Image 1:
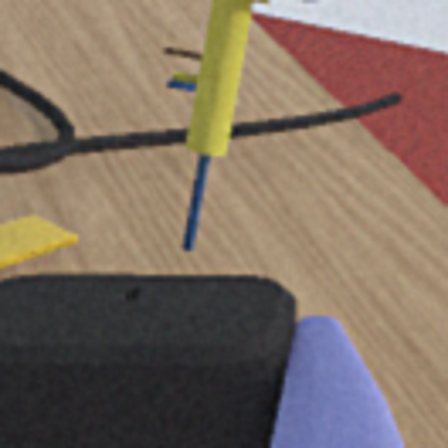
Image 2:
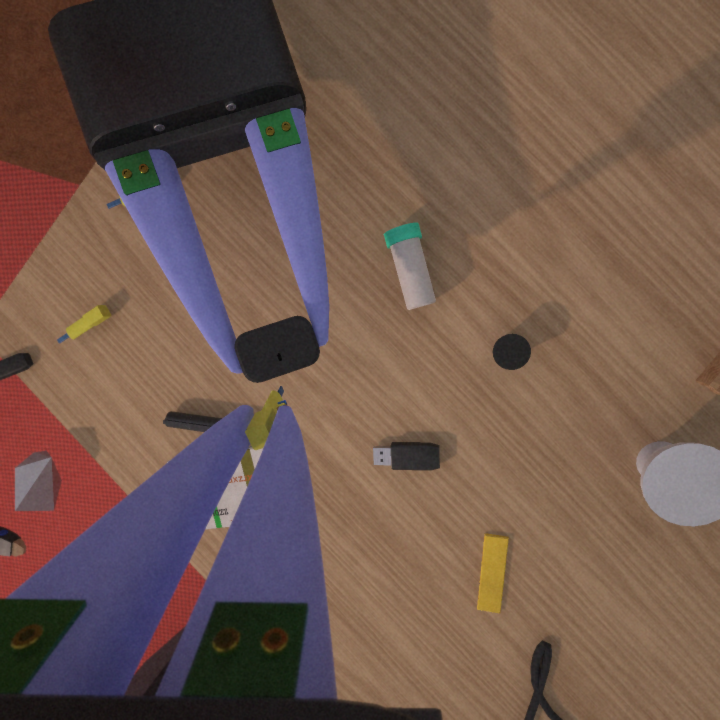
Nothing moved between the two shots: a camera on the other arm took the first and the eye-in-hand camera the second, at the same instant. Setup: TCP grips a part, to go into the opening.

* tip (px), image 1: (187, 249)
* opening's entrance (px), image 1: (131, 294)
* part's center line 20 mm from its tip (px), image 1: (216, 94)
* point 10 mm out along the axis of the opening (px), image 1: (126, 213)
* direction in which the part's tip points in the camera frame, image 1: [-0.18, 0.98, 0.02]
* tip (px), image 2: (282, 389)
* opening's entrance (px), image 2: (279, 357)
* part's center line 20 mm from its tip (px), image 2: (273, 406)
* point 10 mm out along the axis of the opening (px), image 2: (277, 358)
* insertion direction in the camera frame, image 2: [-0.10, -0.06, 0.99]
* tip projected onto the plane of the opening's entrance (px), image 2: (282, 388)
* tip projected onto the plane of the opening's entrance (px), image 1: (187, 253)
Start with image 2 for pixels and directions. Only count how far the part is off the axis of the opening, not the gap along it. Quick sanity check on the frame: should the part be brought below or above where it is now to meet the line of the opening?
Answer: Above
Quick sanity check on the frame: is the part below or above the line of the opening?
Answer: Below
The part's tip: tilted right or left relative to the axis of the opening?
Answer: right
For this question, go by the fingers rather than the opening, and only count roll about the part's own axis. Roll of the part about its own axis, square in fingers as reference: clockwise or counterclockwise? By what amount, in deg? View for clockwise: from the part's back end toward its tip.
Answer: Hard to tell from this view: probably between 8° clockwise and 24° counterclockwise. I'd look again from closer, or from another side.
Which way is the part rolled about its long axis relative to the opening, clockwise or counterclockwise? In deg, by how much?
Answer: Unclear from this view: somewhere between 21° clockwise and 11° counterclockwise. A closer look or another angle would help.
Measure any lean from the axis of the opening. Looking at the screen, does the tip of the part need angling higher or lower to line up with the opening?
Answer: Lower
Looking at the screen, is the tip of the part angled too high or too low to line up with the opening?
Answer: Too high
